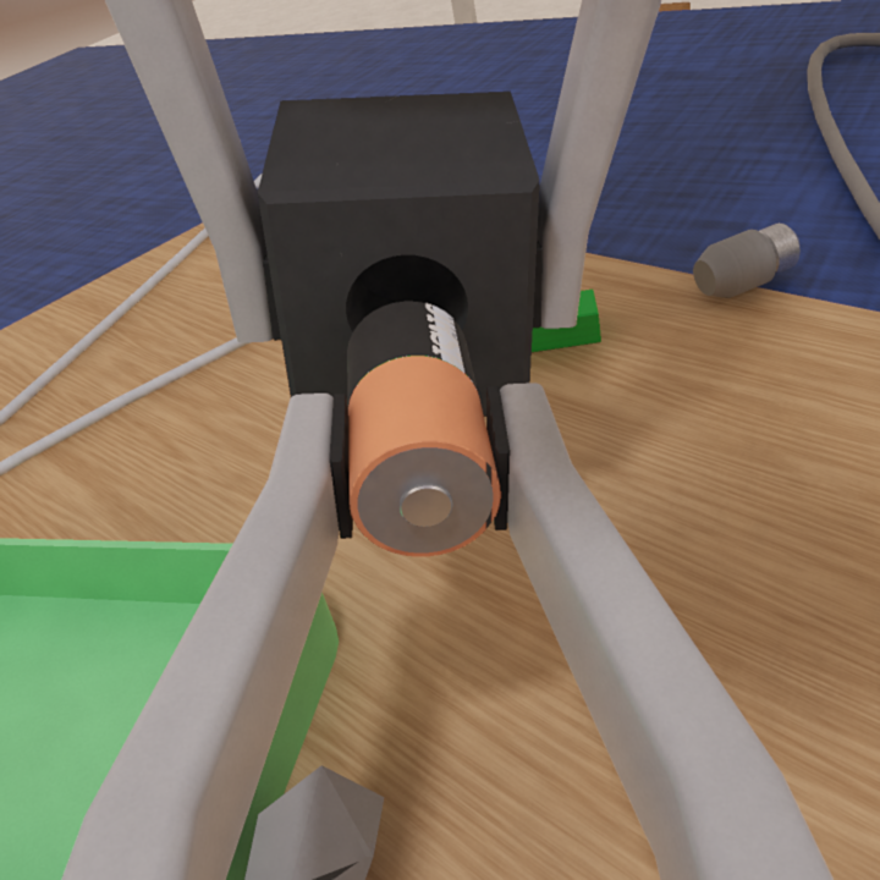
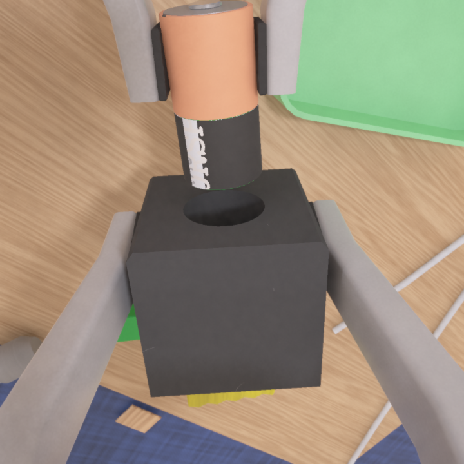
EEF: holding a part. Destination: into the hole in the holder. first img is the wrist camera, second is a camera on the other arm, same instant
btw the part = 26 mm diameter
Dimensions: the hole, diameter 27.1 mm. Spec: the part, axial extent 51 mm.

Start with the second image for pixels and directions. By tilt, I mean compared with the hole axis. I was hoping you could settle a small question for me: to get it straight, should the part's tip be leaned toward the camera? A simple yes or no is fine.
Yes
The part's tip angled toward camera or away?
away
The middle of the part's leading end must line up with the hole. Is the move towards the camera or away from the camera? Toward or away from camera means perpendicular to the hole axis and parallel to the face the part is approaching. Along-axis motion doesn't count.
Towards
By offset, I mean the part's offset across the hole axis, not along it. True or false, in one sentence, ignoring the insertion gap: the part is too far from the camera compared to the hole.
True, it is too far from the camera.
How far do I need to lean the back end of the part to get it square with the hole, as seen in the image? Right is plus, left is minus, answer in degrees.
3°
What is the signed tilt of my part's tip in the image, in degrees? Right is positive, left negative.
3°
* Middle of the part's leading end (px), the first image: x=407, y=354
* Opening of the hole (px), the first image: x=407, y=310
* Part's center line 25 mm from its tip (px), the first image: x=415, y=420
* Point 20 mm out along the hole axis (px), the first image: x=409, y=361
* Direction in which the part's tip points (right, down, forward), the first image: [-0.09, -0.58, 0.81]
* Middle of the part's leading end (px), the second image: x=223, y=172
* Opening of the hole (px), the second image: x=223, y=206
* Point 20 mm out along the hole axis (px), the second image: x=220, y=149
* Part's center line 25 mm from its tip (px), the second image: x=215, y=97
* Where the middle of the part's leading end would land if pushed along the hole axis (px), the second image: x=224, y=200
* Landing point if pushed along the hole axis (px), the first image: x=406, y=329
